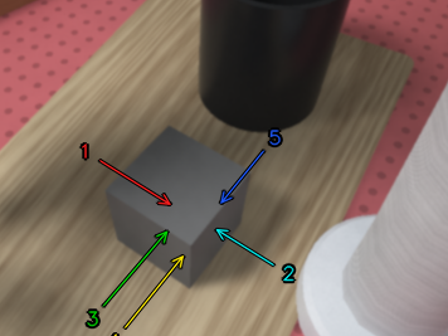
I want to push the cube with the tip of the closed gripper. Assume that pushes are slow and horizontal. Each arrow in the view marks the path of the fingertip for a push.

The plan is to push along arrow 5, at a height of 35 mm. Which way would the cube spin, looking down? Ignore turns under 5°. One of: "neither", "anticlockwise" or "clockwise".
clockwise
